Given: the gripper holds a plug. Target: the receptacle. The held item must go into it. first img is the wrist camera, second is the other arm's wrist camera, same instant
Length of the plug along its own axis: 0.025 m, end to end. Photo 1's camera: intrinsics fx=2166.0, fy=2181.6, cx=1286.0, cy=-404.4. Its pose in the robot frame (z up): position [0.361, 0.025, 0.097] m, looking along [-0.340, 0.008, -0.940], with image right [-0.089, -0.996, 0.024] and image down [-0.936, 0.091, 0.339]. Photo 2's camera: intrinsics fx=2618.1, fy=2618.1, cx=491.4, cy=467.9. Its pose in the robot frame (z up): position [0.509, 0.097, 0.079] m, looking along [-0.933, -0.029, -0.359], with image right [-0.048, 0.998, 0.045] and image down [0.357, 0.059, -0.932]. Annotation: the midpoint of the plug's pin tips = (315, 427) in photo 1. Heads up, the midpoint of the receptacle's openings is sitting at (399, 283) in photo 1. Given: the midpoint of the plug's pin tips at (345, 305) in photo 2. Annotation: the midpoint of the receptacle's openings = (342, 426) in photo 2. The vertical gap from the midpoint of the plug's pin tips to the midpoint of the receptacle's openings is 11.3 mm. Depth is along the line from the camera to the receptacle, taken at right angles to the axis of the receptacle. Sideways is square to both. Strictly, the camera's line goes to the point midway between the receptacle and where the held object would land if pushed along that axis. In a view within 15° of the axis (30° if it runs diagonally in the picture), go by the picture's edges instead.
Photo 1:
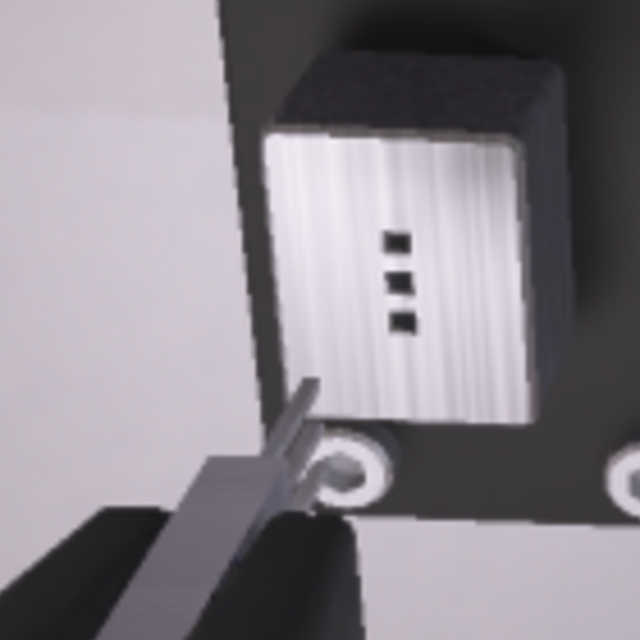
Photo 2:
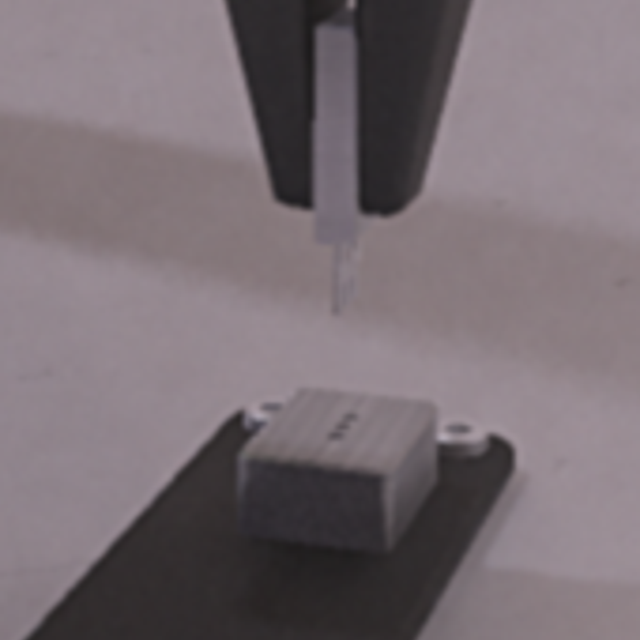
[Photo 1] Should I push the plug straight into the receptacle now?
Yes. It's lined up and straight, so push it straight in.
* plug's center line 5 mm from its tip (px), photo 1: (274, 502)
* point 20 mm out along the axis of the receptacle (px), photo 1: (240, 566)
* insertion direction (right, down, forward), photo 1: [-0.02, -0.34, 0.94]
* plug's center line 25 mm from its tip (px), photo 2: (350, 20)
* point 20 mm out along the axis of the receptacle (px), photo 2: (348, 208)
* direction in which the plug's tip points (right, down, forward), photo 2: [-0.04, 0.93, 0.36]
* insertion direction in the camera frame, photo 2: [-0.05, 0.93, 0.36]
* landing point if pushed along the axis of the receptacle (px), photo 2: (341, 426)
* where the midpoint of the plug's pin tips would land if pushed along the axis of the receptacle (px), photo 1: (399, 279)

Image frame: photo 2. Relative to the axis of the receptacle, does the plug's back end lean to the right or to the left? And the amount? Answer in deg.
0°
